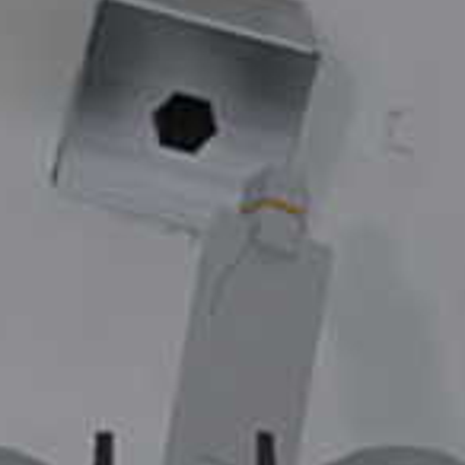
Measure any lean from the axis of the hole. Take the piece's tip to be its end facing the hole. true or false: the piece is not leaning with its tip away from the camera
true

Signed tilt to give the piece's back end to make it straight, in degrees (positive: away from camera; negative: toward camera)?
-15°

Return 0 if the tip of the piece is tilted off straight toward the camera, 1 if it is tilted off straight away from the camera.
0

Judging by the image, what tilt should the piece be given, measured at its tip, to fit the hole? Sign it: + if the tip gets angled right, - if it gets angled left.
-11°

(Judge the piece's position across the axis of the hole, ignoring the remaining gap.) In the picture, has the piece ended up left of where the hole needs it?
No

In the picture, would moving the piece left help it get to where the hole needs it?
Yes

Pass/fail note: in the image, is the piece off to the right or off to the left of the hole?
Off to the right
